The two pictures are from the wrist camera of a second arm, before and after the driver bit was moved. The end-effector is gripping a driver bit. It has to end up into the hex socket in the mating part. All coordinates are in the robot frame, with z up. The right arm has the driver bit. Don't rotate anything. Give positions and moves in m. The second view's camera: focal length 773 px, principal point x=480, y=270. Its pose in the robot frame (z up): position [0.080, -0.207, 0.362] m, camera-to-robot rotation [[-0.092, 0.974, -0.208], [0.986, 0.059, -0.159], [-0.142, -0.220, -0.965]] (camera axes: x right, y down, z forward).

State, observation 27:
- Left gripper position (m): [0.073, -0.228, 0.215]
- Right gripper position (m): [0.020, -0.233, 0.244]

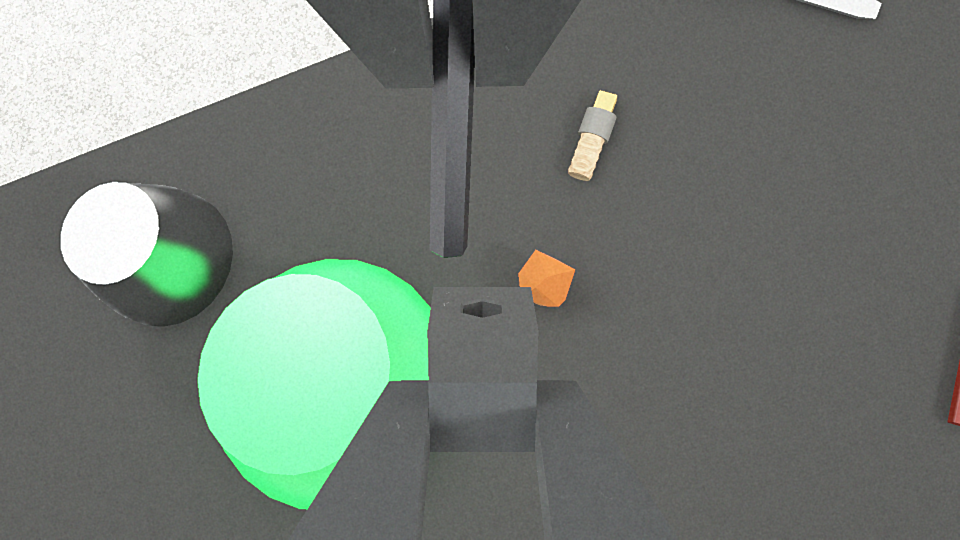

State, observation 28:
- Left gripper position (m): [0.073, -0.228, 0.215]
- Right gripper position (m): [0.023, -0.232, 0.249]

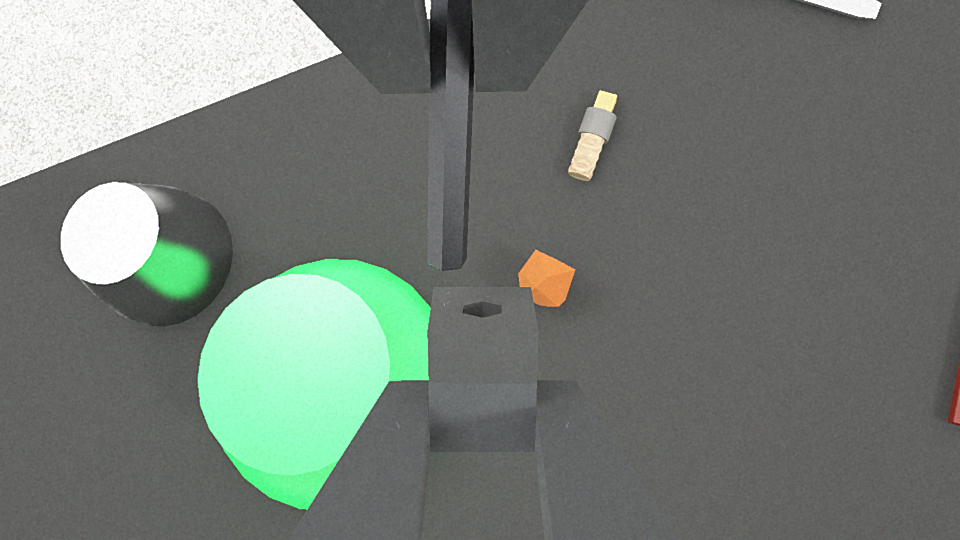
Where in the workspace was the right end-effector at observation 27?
[0.020, -0.233, 0.244]

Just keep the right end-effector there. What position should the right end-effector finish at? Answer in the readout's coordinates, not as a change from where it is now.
[0.023, -0.232, 0.249]

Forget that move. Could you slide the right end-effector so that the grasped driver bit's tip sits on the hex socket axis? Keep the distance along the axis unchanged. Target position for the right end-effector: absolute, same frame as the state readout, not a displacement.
[0.023, -0.226, 0.249]
